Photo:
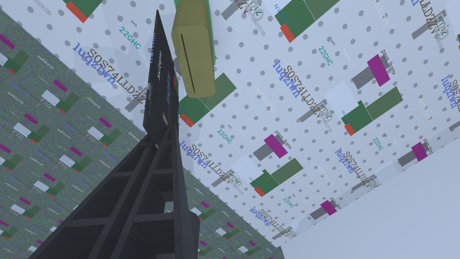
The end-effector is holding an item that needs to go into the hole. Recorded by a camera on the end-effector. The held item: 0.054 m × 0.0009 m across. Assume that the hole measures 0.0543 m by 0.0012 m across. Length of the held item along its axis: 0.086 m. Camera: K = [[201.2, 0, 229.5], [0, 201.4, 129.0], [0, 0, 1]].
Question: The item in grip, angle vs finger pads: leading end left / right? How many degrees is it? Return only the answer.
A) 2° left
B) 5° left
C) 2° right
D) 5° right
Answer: B

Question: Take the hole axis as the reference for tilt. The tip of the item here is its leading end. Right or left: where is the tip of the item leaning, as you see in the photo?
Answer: left

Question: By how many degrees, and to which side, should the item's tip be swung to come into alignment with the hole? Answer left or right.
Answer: 5 degrees, right

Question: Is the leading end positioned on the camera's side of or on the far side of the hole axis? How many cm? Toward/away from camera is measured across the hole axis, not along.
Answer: Camera's side, 1.76 cm

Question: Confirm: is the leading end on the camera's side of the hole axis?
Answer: Yes

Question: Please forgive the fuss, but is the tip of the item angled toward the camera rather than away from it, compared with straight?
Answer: Yes

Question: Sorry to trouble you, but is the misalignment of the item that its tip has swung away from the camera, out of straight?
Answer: No

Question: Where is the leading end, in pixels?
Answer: [169, 49]

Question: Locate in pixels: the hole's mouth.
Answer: [188, 67]

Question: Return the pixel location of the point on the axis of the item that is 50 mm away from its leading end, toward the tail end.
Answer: [167, 102]

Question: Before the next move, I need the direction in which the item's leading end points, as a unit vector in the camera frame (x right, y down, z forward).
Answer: [-0.15, -0.82, 0.56]

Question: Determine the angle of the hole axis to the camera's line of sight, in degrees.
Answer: 32°

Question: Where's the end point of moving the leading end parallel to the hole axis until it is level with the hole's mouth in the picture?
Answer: [170, 42]
